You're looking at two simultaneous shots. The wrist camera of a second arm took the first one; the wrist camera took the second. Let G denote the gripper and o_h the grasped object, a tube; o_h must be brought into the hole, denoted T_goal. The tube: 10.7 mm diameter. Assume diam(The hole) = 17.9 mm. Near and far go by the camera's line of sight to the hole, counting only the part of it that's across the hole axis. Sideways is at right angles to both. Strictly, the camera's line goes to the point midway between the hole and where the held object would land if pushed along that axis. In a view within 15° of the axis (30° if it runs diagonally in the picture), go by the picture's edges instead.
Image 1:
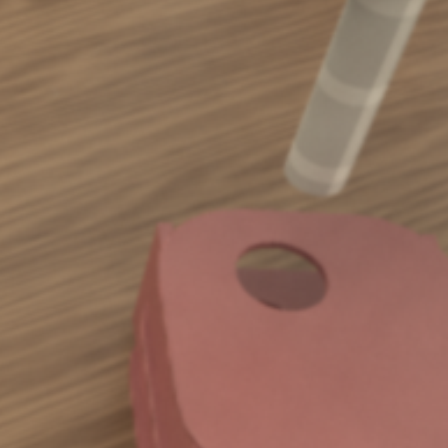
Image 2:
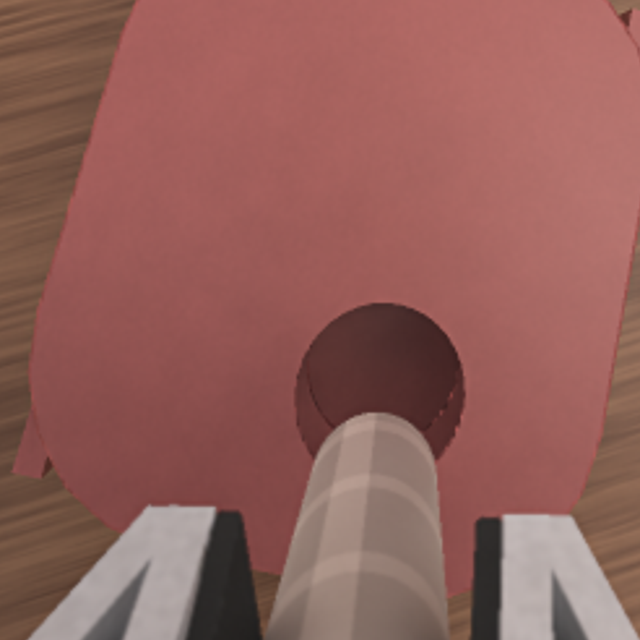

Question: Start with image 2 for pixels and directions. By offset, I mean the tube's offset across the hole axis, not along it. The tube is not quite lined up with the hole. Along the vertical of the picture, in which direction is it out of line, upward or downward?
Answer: Downward
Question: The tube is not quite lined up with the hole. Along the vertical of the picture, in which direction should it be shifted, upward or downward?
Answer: Upward
